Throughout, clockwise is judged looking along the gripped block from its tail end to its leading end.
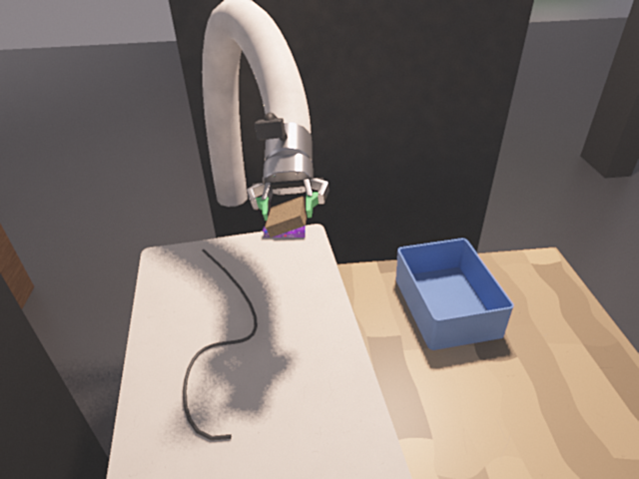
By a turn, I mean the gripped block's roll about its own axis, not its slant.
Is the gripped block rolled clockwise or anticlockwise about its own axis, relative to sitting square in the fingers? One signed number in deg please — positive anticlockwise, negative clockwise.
-15
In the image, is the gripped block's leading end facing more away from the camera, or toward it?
Toward
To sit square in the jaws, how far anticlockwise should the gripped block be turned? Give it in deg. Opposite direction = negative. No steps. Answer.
15
